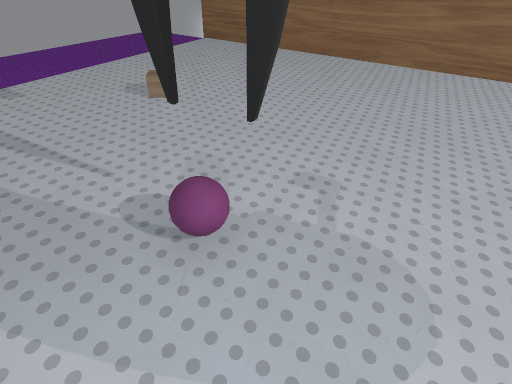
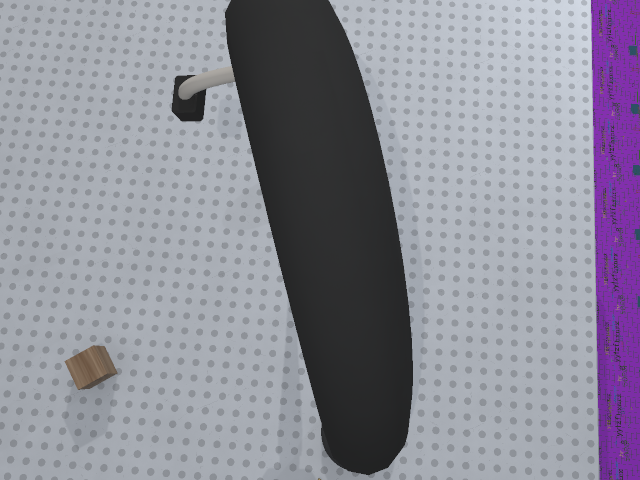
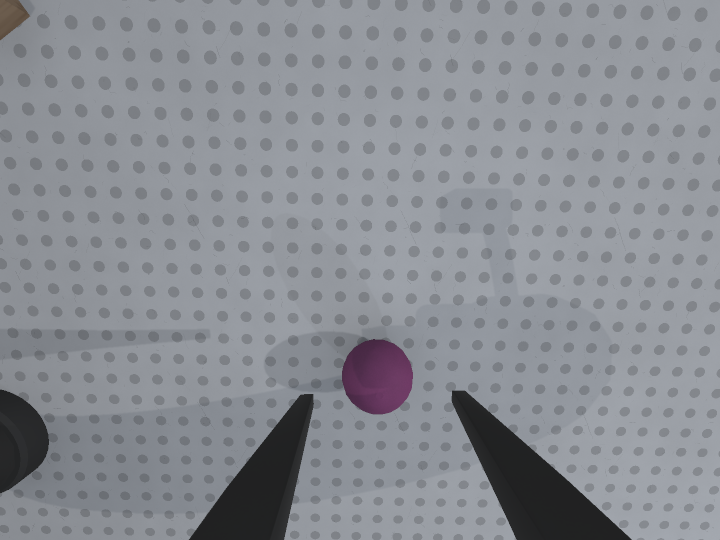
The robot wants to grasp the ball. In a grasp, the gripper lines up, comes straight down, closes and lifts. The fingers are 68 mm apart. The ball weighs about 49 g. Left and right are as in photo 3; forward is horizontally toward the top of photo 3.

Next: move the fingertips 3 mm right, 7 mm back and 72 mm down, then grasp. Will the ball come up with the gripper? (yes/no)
no
